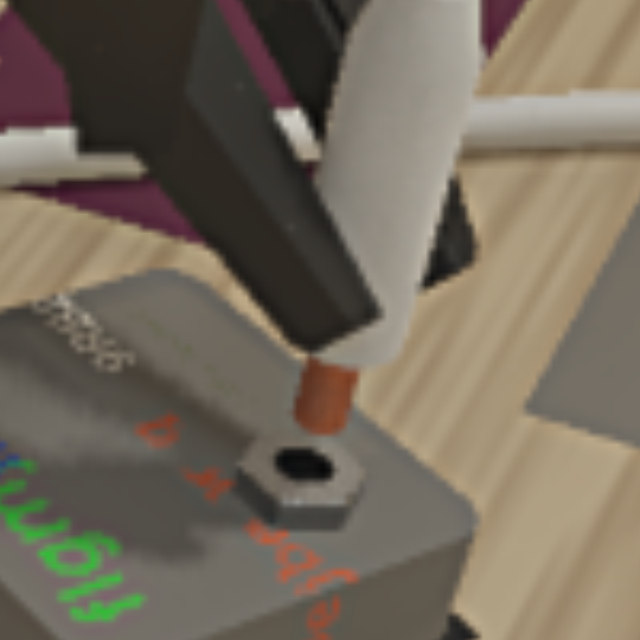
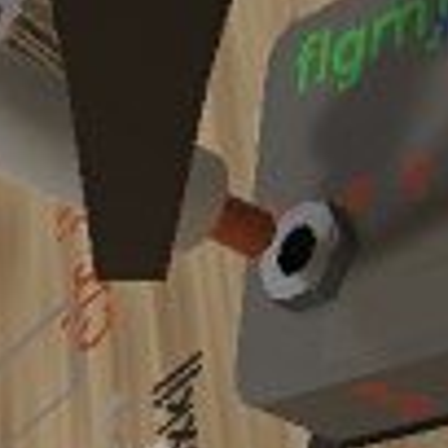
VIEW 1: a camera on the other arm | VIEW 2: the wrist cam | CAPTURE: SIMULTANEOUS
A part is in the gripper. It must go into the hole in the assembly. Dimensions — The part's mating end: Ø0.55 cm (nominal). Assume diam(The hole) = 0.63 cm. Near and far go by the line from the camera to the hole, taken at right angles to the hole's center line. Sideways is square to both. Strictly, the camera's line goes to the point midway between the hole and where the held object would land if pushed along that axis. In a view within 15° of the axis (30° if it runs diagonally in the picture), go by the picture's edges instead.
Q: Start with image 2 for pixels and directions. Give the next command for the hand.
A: It's lined up and straight, so slide it straight in.
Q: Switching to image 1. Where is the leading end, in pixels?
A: (317, 424)
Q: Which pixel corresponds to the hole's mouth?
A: (303, 465)
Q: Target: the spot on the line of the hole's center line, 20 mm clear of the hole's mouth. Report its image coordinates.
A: (347, 298)
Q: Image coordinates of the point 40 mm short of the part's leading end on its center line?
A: (412, 60)
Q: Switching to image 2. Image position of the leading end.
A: (264, 237)
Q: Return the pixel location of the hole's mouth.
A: (296, 250)
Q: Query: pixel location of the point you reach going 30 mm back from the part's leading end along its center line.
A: (55, 137)
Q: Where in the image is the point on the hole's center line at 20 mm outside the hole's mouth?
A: (165, 187)
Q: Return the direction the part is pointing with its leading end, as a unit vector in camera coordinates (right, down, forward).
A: [0.78, 0.25, 0.58]
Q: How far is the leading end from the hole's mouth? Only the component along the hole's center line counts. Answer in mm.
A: 5.1 mm
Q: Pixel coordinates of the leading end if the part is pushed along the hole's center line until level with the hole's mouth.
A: (295, 253)
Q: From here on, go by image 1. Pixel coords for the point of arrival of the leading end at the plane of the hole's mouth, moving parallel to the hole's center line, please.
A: (306, 465)
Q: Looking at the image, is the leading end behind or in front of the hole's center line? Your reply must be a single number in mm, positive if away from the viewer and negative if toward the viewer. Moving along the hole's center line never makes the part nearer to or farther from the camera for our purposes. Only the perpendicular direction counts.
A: 0.2
